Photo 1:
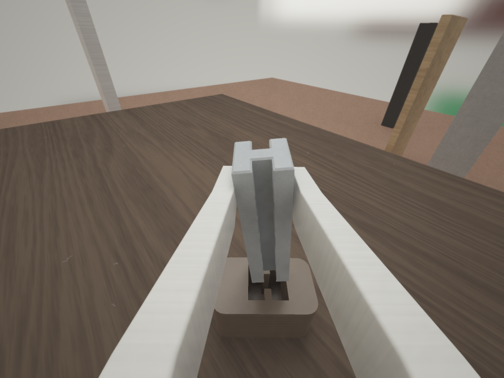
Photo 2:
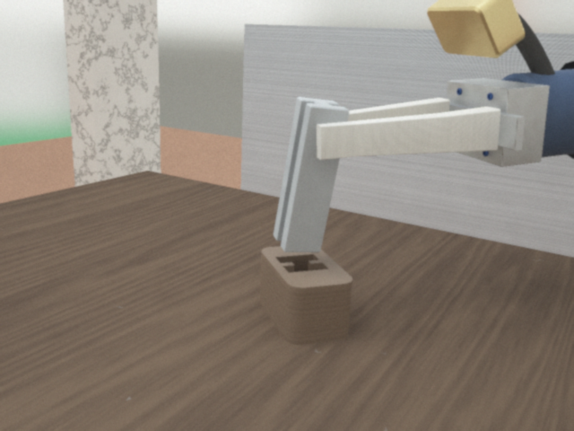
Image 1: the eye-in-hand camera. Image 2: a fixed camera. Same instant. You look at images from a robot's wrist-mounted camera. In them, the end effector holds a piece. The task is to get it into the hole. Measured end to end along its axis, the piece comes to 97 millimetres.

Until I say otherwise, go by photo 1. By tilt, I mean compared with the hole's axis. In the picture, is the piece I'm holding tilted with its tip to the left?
No

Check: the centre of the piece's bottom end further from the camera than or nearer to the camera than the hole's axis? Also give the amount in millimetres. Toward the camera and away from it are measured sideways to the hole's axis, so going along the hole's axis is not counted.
4.4 mm further

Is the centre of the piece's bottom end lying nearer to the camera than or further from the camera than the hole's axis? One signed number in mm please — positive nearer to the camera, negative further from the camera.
-4.4

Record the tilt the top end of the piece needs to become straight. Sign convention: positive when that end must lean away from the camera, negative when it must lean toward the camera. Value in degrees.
6.3°

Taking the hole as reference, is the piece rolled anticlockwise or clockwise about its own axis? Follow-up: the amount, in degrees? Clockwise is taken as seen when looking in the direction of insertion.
0.0 degrees
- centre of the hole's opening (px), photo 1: (267, 281)
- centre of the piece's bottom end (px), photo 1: (269, 265)
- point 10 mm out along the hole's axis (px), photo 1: (268, 273)
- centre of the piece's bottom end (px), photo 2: (296, 244)
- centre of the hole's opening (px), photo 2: (301, 262)
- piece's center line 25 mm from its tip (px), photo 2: (302, 210)
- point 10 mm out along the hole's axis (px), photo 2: (302, 249)
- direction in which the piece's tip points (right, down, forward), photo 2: [-0.17, 0.92, 0.36]
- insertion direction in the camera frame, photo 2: [-0.04, 0.96, 0.29]
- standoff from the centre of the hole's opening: 13.5 mm
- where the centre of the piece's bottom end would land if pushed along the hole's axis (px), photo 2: (295, 263)
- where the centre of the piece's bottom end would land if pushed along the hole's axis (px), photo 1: (267, 275)

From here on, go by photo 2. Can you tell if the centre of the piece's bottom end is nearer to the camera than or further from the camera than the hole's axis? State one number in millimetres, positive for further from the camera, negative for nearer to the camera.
-0.9
